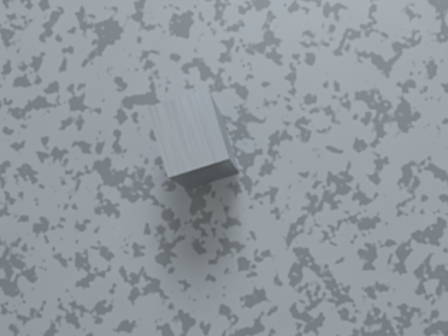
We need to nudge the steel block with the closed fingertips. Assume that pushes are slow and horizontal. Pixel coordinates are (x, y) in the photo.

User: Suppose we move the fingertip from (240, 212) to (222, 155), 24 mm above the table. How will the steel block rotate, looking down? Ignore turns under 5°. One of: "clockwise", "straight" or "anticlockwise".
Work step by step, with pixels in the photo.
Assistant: In the photo, it goes mostly up.
The center of mass is at (196, 142).
The push's line passes right of the center of mass.
Pushing up, right of the center of mass, turns it counterclockwise.
Answer: anticlockwise
